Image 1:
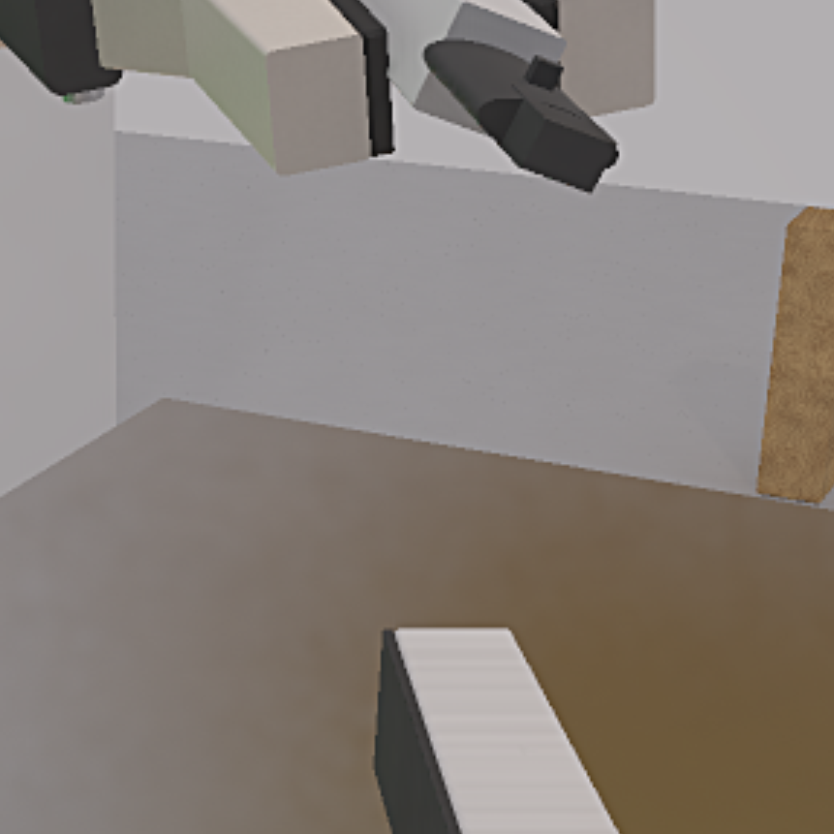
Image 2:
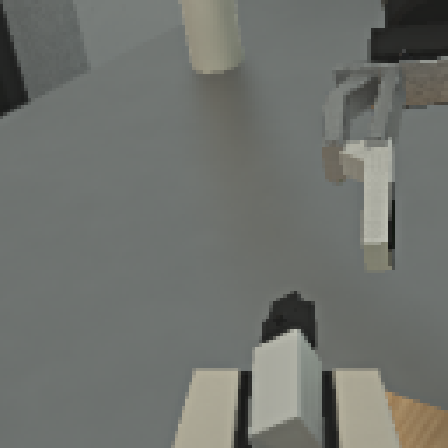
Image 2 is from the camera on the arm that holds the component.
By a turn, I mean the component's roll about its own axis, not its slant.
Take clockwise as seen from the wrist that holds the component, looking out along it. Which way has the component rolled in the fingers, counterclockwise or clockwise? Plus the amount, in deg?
30.0° counterclockwise
